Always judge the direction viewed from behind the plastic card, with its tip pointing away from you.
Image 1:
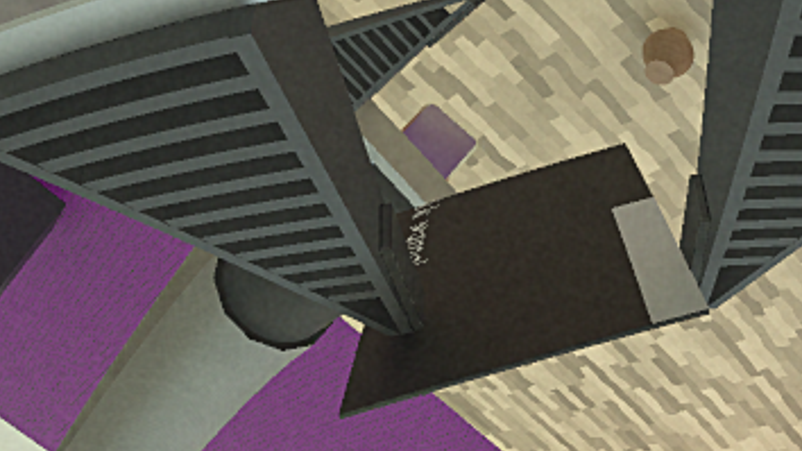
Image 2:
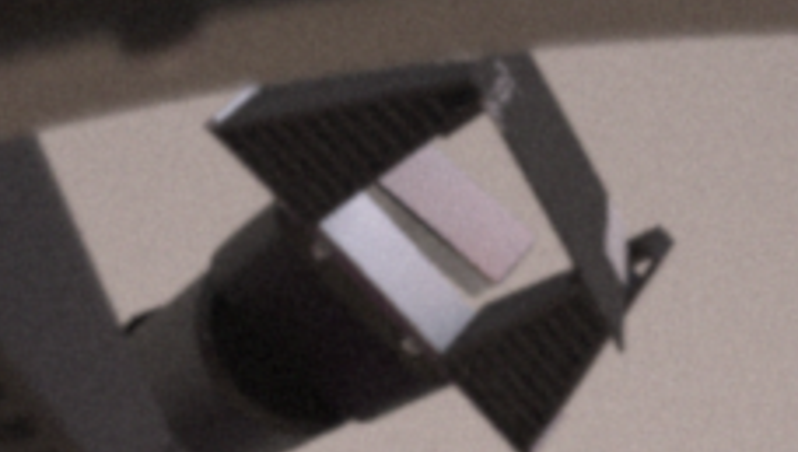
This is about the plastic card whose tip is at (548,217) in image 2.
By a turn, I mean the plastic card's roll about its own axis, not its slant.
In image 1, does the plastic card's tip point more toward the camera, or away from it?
away

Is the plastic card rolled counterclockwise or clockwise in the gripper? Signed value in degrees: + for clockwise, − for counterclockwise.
-12
